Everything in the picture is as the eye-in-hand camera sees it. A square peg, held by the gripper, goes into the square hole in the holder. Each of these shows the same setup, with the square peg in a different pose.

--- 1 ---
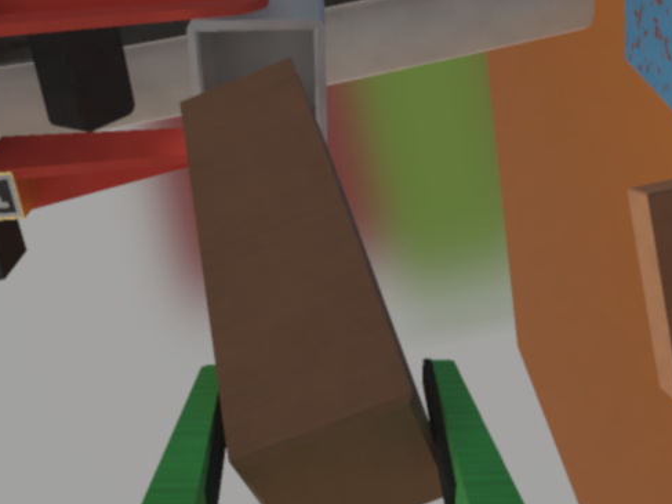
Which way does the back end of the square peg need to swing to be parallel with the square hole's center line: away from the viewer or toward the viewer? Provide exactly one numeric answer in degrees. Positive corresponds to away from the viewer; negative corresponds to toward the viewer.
-9
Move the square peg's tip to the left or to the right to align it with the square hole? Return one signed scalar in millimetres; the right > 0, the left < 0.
-1.1
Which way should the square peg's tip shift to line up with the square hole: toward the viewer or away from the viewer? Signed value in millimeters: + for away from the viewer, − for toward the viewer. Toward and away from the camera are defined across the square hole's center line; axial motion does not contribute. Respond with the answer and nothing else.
-4.7
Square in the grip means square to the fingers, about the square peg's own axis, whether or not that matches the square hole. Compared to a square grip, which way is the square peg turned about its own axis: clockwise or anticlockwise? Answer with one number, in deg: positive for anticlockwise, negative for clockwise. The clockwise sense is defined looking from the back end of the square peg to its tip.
18
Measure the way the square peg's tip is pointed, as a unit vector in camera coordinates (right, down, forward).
[-0.20, -0.63, 0.75]

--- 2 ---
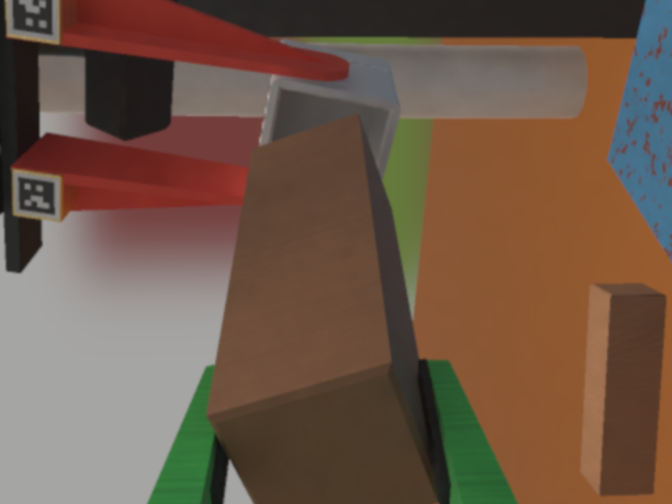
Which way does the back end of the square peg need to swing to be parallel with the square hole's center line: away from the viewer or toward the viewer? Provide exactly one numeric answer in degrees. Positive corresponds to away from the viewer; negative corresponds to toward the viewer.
0
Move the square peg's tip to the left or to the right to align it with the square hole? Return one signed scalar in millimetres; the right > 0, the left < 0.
0.4
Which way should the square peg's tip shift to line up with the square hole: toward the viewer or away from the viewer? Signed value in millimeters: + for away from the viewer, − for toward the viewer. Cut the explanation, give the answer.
-2.2
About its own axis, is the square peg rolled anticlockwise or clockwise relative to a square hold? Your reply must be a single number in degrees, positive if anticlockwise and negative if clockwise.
18
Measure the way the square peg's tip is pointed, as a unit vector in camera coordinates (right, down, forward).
[-0.01, -0.48, 0.88]

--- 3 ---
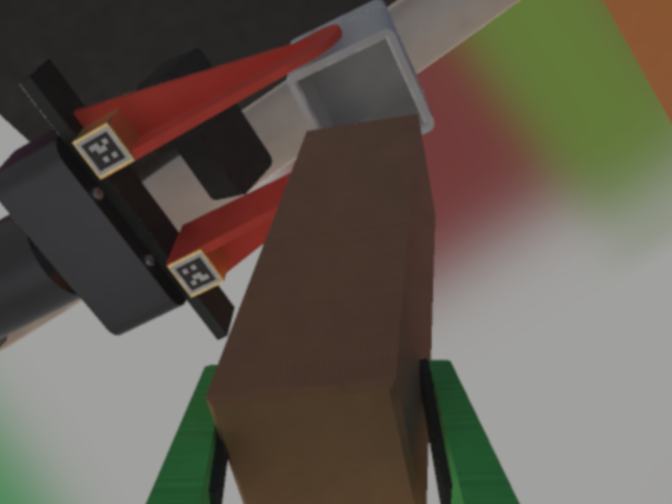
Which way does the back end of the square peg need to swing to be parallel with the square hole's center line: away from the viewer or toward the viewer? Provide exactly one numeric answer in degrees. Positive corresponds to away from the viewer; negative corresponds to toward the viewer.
0
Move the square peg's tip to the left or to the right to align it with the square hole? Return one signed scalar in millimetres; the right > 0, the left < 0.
-0.2
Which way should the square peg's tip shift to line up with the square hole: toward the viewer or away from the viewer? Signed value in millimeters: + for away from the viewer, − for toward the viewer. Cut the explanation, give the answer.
-2.9
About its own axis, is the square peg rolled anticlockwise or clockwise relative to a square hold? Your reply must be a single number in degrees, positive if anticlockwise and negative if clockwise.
11
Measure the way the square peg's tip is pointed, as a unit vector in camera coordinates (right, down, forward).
[0.12, -0.50, 0.86]

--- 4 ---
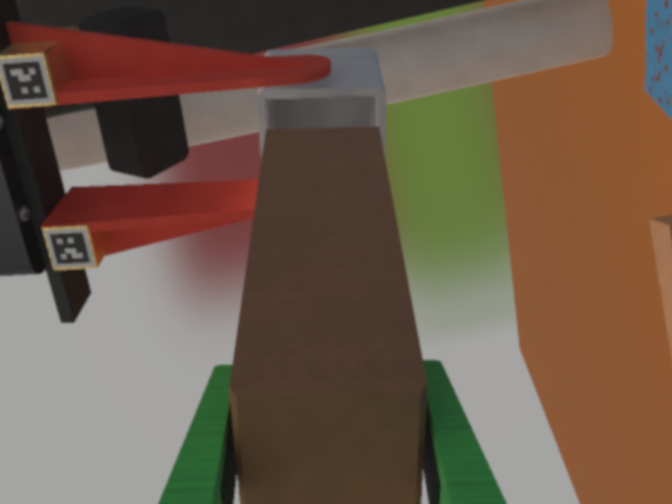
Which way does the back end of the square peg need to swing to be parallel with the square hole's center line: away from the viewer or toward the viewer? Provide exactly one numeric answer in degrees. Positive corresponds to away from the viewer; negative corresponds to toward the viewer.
0
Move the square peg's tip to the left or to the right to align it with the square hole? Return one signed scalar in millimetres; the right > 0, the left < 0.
0.0
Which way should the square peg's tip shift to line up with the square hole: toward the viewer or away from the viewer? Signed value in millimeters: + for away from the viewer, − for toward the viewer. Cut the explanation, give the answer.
0.0
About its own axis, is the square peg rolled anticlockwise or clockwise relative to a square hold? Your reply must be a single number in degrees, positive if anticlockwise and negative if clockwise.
0
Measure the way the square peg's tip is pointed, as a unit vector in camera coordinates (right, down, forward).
[-0.01, -0.48, 0.88]

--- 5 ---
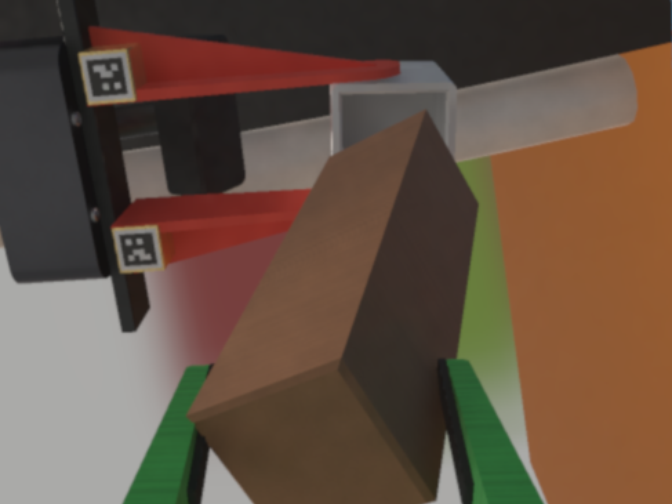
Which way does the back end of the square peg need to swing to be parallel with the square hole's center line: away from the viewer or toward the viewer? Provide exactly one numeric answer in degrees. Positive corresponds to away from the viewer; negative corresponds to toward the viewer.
-3
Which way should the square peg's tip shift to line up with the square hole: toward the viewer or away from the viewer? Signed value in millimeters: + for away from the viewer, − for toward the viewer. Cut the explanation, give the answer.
-2.6
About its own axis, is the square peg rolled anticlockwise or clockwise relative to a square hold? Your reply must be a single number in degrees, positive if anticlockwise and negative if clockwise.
30
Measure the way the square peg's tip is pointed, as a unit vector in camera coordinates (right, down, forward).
[0.21, -0.47, 0.85]

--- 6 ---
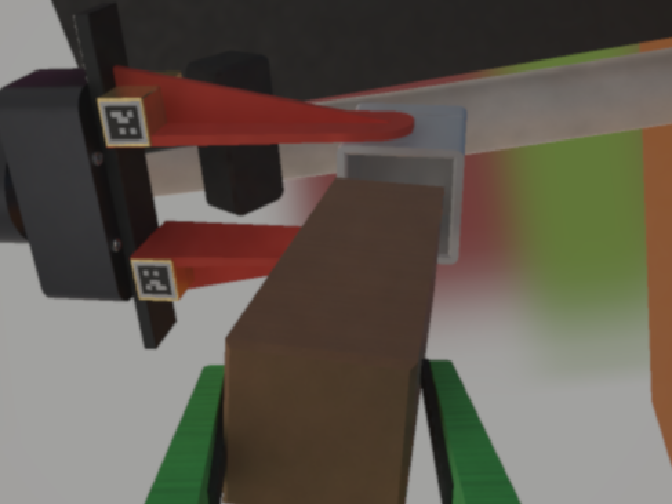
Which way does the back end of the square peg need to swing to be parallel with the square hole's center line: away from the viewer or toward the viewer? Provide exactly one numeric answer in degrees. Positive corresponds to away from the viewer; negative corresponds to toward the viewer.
9
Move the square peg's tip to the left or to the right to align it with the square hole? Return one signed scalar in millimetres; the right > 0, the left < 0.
2.0
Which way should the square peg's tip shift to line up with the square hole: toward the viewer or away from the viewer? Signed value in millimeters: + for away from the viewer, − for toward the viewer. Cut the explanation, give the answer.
-0.7
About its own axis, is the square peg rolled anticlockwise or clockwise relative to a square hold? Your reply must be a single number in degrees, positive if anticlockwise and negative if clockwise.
-4
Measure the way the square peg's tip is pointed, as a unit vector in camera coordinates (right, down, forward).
[0.17, -0.31, 0.94]

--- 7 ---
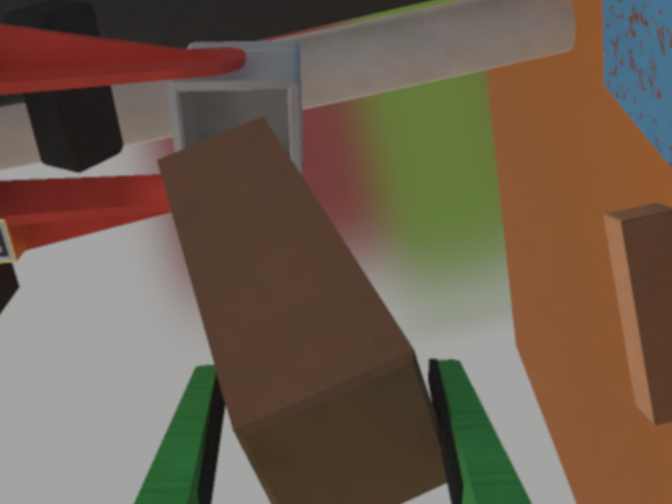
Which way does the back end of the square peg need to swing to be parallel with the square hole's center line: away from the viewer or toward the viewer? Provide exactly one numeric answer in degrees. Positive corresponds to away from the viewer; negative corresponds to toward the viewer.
4
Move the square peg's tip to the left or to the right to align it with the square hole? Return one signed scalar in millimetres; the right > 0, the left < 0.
-0.7
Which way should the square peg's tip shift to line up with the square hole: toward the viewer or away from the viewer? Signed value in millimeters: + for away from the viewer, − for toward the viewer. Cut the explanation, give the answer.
-2.9
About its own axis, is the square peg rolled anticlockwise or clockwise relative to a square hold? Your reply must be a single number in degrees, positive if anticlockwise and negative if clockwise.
17
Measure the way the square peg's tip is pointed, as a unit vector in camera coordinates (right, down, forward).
[-0.28, -0.46, 0.85]

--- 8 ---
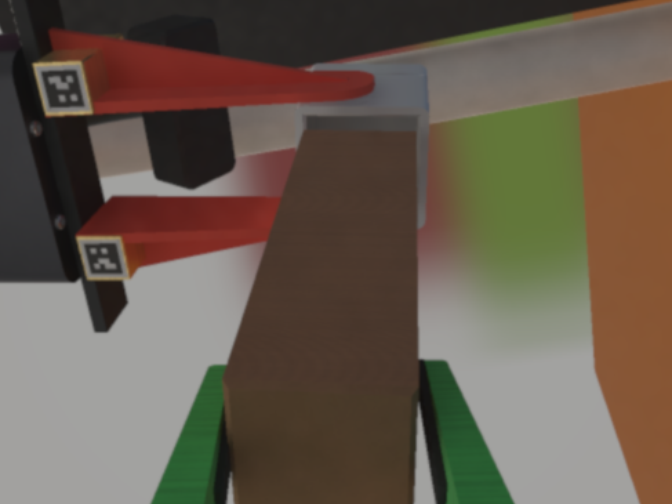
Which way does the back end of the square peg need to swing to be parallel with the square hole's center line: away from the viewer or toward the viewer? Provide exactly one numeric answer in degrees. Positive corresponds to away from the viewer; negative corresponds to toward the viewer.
0
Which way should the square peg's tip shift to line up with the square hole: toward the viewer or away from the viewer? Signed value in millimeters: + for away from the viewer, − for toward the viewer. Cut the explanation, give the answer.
0.3
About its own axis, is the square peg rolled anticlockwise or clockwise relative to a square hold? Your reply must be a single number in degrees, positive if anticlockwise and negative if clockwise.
0
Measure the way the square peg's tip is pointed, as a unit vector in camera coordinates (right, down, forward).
[0.09, -0.47, 0.88]
